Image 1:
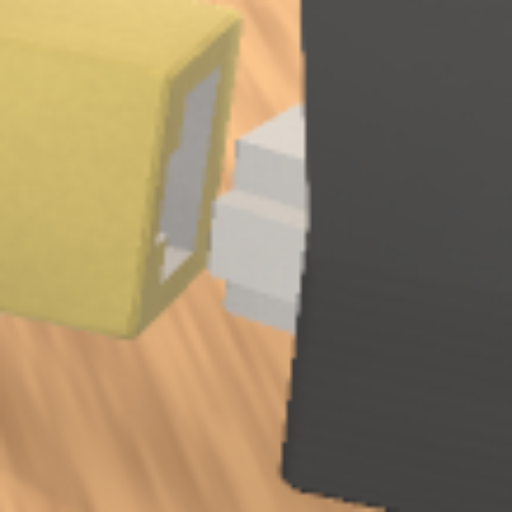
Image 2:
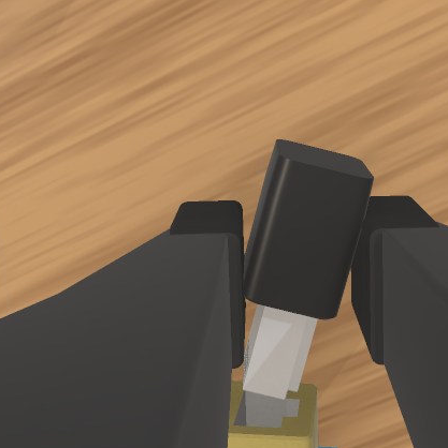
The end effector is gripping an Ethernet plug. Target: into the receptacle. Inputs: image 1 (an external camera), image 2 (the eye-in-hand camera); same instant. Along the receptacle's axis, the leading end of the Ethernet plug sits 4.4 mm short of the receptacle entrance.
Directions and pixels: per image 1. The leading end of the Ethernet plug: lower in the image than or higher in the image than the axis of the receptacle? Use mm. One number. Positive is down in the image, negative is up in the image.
1.1

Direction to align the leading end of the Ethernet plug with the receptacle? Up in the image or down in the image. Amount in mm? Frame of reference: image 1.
1.1 mm up

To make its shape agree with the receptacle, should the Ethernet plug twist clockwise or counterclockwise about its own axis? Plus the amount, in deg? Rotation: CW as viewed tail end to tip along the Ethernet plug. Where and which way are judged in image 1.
8° clockwise

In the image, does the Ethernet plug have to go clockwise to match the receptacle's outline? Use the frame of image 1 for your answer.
Yes.

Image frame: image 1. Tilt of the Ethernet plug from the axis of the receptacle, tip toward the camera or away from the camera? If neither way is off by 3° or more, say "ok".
away

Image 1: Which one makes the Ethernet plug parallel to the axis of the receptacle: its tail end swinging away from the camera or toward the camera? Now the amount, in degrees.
15° away

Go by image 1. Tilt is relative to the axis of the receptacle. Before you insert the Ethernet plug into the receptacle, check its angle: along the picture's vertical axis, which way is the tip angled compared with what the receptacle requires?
Up

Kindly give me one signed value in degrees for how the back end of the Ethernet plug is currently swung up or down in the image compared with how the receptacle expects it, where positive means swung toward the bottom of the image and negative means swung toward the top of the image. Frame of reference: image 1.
+5°

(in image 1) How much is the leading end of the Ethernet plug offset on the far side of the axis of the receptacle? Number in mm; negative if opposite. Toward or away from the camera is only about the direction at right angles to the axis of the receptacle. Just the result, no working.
0.2

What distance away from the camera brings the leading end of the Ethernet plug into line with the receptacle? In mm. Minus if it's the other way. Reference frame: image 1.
-0.2
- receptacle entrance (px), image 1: [190, 174]
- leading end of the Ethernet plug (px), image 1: [257, 206]
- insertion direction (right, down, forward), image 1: [-0.90, -0.21, 0.38]
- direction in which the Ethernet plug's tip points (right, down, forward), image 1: [-0.75, -0.28, 0.60]
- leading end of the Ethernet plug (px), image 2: [262, 377]
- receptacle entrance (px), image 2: [261, 406]
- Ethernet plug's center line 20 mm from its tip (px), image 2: [294, 261]
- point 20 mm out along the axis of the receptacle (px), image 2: [258, 285]
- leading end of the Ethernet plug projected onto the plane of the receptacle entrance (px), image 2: [263, 403]
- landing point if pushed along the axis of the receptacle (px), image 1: [187, 192]

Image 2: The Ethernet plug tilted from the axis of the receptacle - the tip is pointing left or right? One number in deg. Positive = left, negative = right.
16

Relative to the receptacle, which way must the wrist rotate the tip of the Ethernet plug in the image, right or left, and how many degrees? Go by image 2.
Right, 16 degrees

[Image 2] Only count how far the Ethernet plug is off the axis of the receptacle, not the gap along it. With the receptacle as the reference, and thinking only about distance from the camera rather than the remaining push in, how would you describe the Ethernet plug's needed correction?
Closer to the camera
